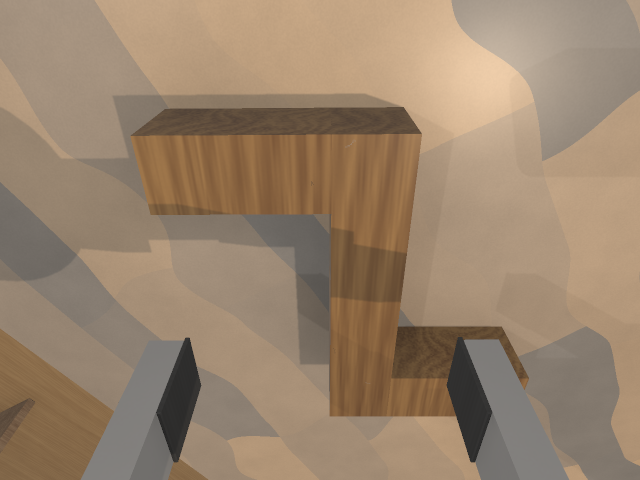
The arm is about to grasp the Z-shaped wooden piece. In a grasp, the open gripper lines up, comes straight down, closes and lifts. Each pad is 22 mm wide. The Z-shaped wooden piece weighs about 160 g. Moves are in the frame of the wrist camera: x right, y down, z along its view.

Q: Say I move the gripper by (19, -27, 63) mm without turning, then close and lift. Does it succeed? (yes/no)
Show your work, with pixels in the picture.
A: Open fingertips: (276, 264) and (447, 264)
Their height above the table: 4 mm
Way in: clear.
The fingers overlap it by 30 mm from their tips.
Width at the pads: 28 mm
Once gripped, the pads press on it head-on.
Weight: about 160 g
Center of mass: (361, 282), 1 mm horizontally from the middle of where it's gripped
The pads can hold that.
Answer: yes

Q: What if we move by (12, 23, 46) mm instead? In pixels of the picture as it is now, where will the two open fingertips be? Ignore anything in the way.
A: (256, 382) and (445, 381)

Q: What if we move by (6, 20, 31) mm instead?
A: (236, 390) and (442, 389)
